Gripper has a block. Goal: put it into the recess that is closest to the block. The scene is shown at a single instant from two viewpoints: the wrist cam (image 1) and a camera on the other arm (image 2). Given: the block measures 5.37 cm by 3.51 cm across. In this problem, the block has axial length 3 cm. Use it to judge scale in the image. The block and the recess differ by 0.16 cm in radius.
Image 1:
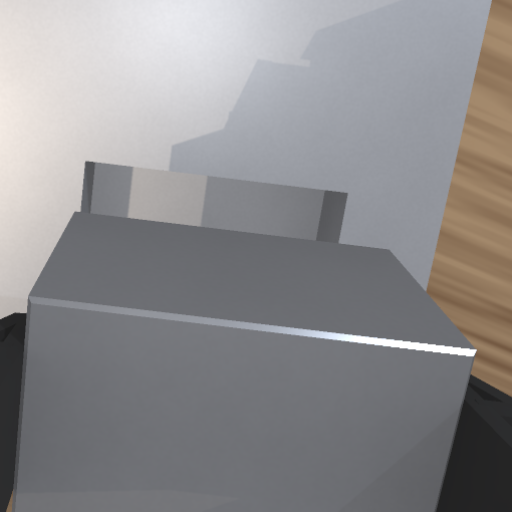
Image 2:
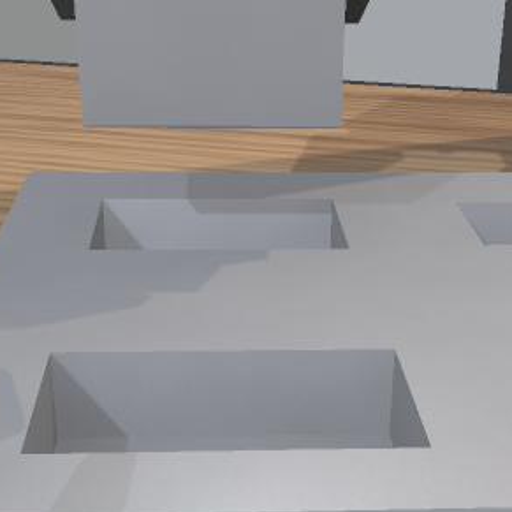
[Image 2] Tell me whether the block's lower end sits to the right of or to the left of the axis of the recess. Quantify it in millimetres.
left, 1 mm
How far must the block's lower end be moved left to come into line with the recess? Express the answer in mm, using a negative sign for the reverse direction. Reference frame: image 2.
-1
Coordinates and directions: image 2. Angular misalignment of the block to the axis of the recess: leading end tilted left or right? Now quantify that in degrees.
0 deg
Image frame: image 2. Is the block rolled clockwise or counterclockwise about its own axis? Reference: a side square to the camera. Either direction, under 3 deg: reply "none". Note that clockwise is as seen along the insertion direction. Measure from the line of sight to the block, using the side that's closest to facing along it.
none
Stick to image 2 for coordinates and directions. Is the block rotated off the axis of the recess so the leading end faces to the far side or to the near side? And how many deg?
0 deg
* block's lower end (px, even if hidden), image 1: x=217, y=322
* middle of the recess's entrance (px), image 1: x=205, y=259
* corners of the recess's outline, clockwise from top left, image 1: x=85, y=160, x=348, y=192, x=317, y=352, x=70, y=322
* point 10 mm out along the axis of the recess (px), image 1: x=206, y=280
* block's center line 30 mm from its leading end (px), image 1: x=232, y=451
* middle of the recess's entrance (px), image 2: x=219, y=222
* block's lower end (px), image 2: x=212, y=110
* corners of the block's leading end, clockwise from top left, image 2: x=98, y=94, x=322, y=95, x=337, y=128, x=85, y=127
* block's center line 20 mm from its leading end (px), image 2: x=210, y=15
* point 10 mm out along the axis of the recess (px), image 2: x=218, y=180
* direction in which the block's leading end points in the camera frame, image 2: [-0.02, 0.89, 0.46]
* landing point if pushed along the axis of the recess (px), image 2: x=213, y=222
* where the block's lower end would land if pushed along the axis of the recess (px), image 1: x=211, y=260
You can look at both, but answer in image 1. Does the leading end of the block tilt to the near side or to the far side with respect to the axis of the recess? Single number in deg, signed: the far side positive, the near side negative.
0
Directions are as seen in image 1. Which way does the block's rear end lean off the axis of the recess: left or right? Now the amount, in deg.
0 deg
